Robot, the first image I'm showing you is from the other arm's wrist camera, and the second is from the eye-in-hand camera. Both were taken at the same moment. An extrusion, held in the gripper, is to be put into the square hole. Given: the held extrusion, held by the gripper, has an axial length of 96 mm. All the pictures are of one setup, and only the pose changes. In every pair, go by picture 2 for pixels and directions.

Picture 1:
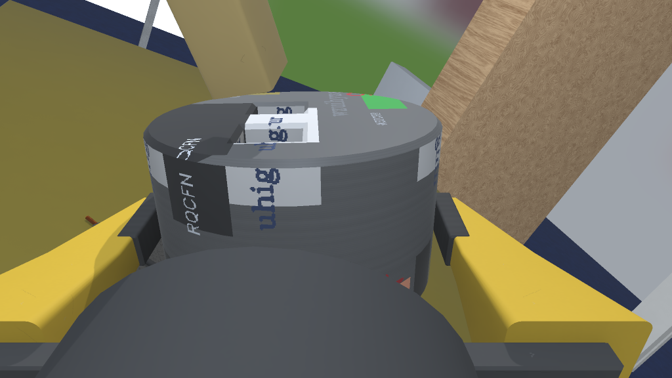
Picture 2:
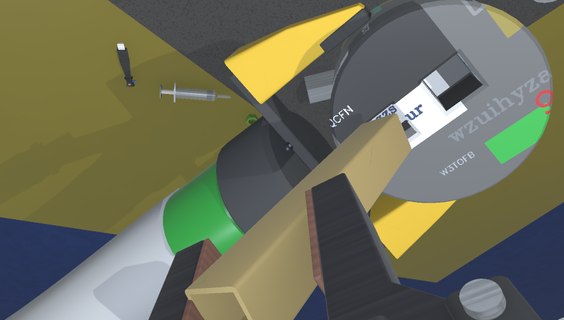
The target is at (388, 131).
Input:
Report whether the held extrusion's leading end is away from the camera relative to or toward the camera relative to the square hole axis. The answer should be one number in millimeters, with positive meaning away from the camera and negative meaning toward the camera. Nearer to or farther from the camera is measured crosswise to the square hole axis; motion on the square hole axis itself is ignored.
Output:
-3
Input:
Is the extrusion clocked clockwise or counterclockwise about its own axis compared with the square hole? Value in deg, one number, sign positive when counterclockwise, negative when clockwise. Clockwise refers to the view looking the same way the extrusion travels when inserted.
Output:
-14.9
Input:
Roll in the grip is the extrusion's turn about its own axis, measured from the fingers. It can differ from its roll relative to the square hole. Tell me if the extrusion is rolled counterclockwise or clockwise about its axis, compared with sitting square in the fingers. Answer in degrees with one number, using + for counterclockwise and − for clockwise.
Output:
-3.5
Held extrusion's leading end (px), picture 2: (385, 137)
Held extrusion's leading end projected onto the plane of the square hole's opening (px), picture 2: (383, 124)

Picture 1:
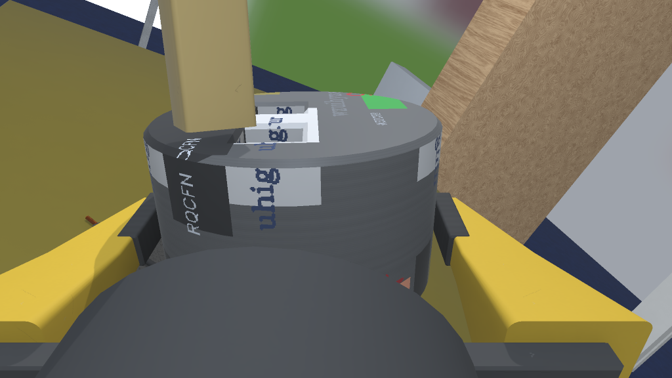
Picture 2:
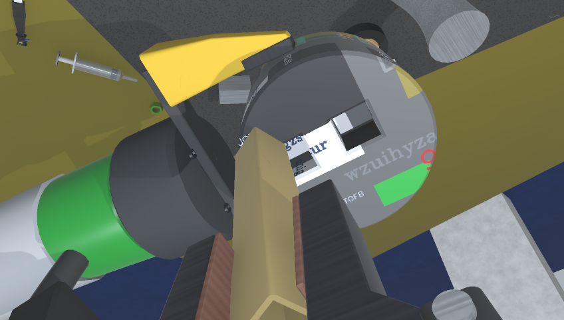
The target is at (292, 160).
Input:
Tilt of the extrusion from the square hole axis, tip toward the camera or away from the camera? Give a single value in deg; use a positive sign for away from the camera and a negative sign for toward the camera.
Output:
3.8
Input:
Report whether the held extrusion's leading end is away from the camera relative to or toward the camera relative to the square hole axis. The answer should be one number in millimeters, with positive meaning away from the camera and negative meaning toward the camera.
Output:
-6
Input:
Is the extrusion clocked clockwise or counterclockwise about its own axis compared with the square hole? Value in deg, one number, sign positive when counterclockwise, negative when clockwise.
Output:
27.1
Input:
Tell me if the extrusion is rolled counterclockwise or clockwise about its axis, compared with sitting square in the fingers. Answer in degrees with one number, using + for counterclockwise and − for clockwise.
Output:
27.2
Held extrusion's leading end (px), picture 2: (260, 151)
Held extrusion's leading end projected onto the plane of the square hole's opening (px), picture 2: (260, 147)

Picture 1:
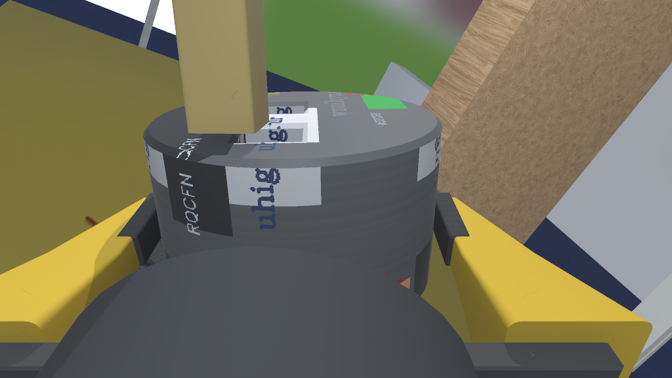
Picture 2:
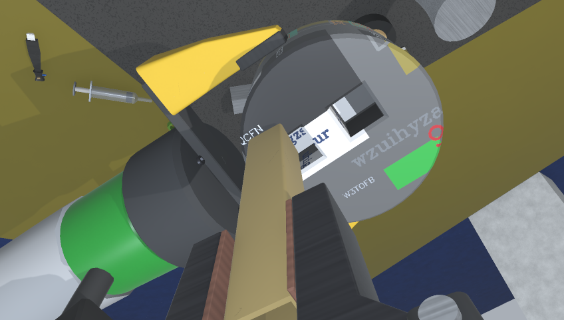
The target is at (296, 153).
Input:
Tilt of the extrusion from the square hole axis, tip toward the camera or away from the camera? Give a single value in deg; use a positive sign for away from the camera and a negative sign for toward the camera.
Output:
1.6
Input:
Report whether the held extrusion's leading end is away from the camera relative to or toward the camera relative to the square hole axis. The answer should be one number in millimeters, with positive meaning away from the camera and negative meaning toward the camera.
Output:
-4
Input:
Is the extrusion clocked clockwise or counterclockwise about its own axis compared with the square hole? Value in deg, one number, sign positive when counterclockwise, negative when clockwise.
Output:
-7.6
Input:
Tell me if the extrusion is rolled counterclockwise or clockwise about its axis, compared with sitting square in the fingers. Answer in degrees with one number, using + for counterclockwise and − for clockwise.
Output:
0.0
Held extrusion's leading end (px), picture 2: (273, 147)
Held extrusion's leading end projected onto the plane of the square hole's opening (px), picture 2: (273, 144)
